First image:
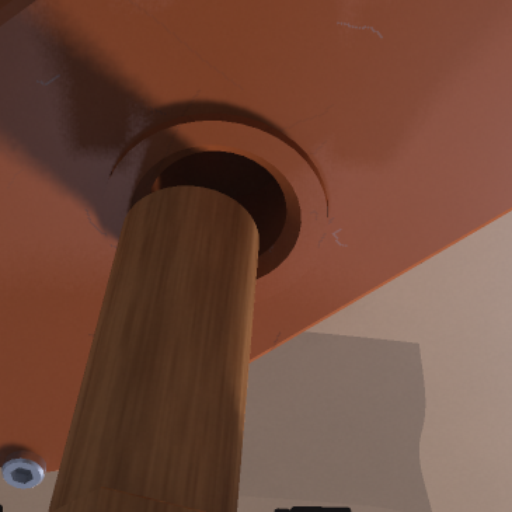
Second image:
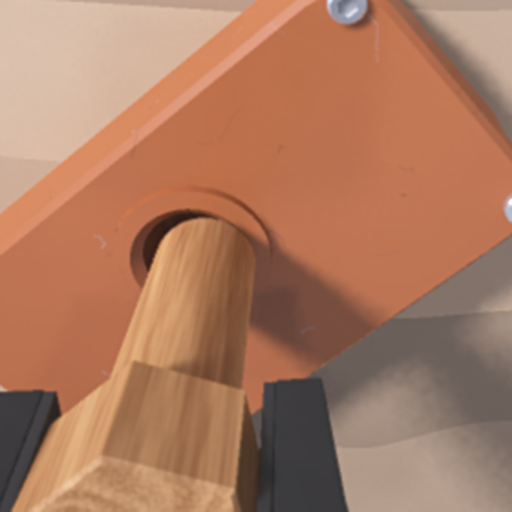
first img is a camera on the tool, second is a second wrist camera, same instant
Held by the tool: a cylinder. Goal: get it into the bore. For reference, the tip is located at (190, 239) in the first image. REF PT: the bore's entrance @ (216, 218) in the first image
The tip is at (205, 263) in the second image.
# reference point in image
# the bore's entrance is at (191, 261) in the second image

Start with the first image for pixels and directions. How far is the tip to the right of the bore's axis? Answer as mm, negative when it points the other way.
-3
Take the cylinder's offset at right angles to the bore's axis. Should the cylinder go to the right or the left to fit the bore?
It should go to the right.
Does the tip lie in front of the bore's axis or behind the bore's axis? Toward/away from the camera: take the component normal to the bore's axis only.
Behind
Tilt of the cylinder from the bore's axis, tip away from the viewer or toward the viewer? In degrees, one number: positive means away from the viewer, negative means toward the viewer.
-6
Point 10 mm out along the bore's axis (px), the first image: (209, 264)
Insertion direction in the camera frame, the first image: [-0.05, -0.45, 0.89]
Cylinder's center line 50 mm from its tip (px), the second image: (154, 479)
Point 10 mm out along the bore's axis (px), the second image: (183, 296)
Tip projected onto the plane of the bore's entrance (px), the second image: (207, 254)
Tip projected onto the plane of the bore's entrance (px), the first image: (193, 227)
